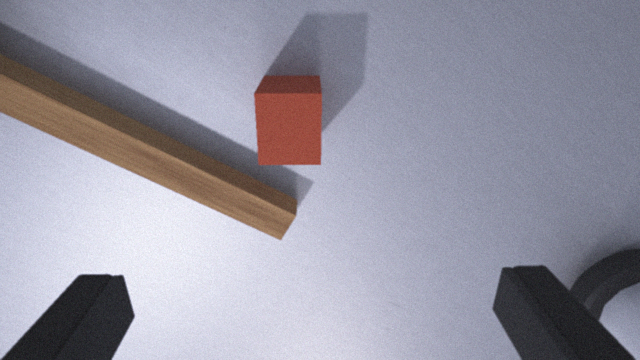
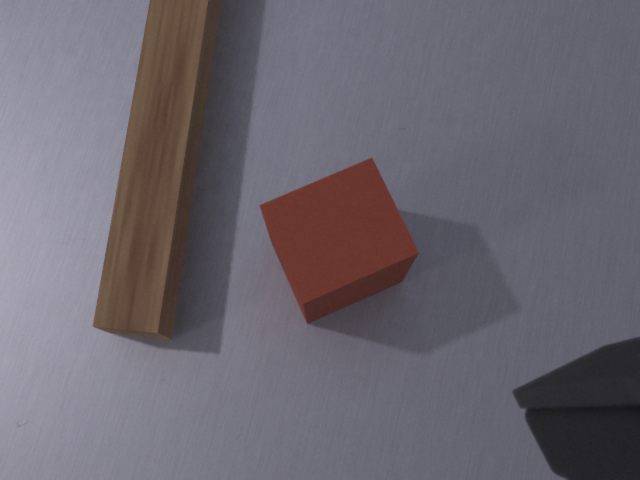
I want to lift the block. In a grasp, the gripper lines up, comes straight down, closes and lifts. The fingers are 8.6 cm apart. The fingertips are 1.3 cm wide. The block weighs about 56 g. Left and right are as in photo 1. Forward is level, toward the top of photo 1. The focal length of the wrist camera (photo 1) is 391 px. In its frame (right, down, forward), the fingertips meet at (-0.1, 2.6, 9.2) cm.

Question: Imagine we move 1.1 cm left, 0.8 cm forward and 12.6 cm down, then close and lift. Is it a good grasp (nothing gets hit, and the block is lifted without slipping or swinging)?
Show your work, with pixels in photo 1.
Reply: Open fingertips: (207, 113) and (374, 111)
Their height above the table: 4.4 cm
Way in: clear.
The fingers overlap it by 0.4 cm from their tips.
Width at the pads: 3.3 cm
Once gripped, the pads press on it head-on.
Weight: about 56 g
Center of mass: (291, 117), 0.9 cm horizontally from the middle of where it's gripped
The pads can hold that.
Answer: Yes.

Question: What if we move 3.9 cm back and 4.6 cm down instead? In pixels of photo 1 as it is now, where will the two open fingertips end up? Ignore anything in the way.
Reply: (201, 291) and (425, 287)

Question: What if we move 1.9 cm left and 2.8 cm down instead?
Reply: (105, 230) and (393, 225)

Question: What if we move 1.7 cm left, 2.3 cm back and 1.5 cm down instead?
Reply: (108, 319) and (401, 313)

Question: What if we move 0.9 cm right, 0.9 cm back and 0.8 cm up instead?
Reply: (163, 350) and (542, 341)
